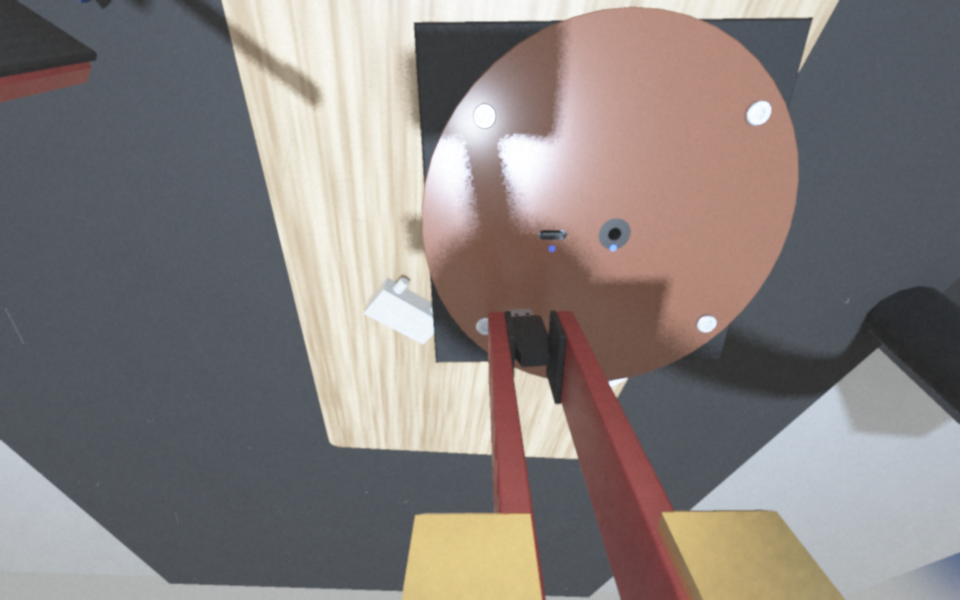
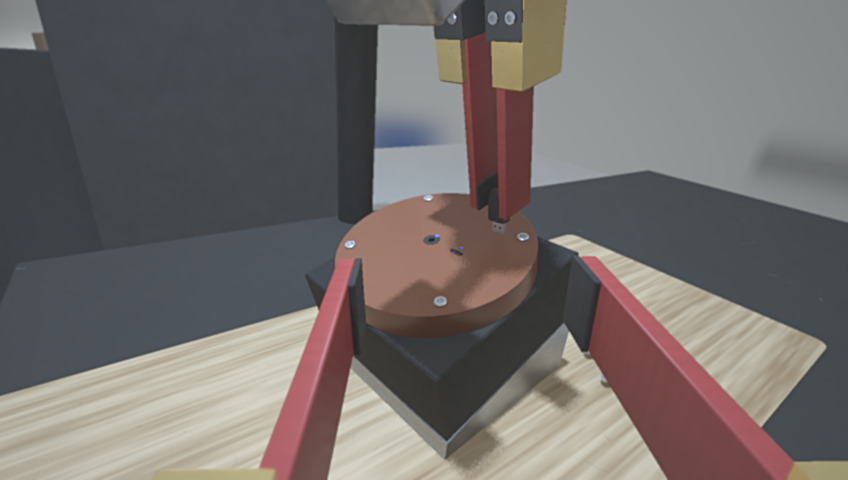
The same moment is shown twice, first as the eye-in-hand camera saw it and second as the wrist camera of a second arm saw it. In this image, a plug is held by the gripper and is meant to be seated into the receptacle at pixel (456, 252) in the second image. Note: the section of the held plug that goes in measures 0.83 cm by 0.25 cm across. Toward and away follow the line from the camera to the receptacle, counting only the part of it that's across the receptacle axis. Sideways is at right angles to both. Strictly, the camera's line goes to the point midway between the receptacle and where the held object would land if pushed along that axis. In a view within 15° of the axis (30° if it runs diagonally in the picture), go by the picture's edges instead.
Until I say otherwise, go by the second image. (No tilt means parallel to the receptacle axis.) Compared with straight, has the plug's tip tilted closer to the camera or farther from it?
Closer to the camera.

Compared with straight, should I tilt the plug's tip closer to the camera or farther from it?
Farther from the camera.

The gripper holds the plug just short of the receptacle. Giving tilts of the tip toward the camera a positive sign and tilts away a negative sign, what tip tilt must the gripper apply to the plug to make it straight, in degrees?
-9°

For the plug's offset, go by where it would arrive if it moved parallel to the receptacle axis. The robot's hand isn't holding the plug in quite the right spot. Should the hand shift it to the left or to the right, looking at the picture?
It should shift it to the left.

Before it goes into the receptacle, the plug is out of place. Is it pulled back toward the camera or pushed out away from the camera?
Pushed out

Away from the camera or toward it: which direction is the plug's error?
Away from the camera.

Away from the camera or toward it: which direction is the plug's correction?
Toward the camera.
